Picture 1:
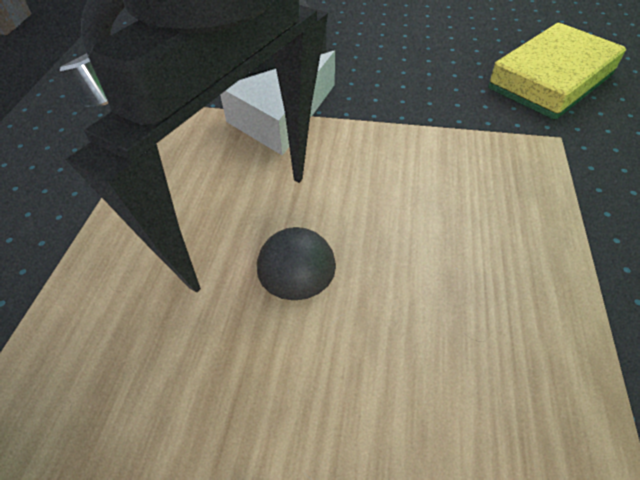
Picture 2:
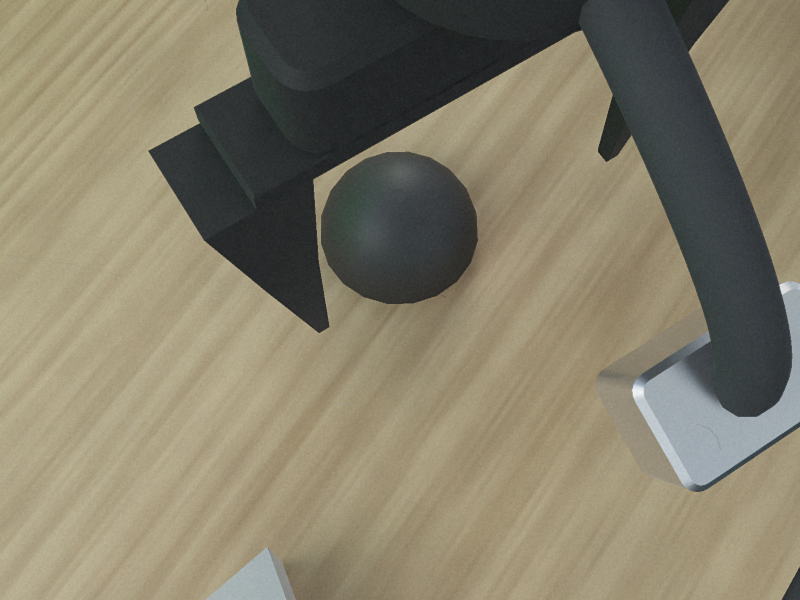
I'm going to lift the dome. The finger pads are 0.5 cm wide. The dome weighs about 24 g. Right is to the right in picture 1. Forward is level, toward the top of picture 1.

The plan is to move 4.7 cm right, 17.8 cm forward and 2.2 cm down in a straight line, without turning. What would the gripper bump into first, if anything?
The triangular block
